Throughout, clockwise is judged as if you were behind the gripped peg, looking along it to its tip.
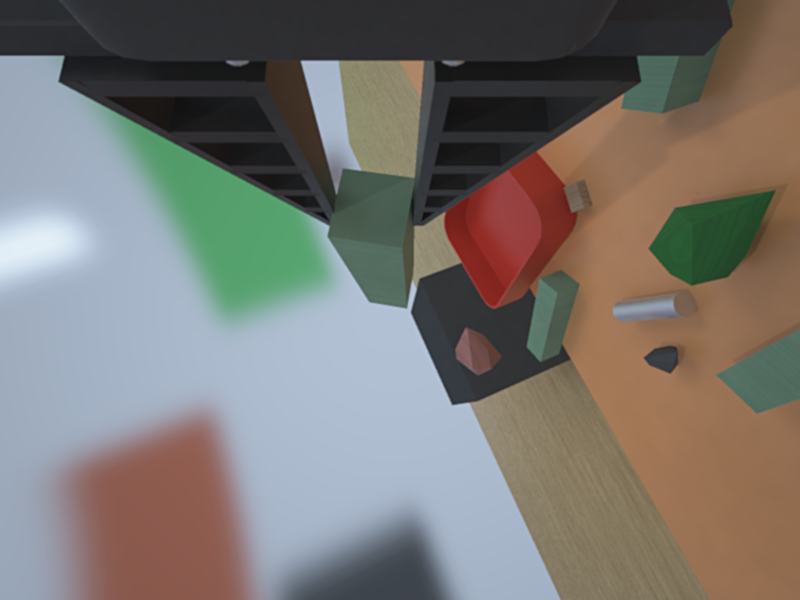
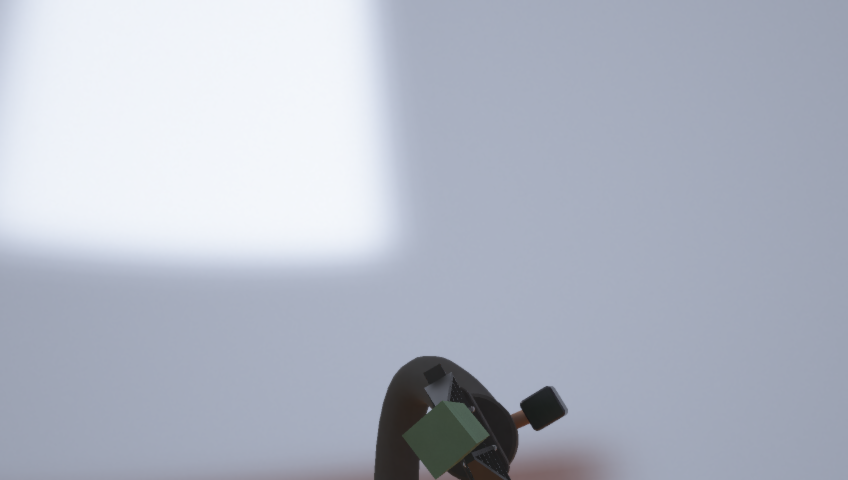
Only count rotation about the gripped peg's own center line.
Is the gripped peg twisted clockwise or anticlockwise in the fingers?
Clockwise
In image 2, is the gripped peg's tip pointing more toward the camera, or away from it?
Toward
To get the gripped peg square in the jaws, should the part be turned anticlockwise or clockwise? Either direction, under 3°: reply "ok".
Anticlockwise
